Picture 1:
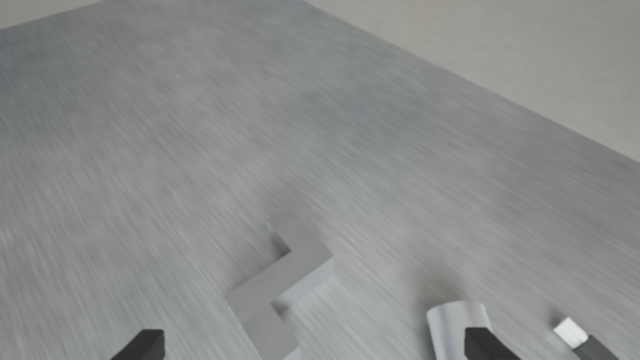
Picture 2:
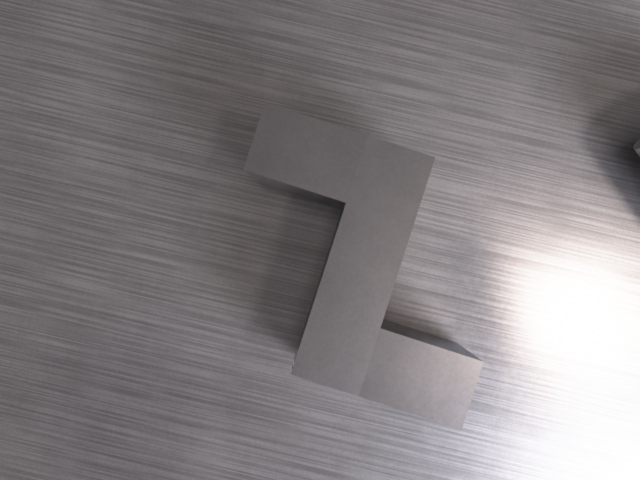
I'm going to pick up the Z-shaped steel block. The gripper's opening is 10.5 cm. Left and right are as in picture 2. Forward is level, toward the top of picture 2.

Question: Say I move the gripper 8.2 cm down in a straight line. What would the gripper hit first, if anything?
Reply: Nothing
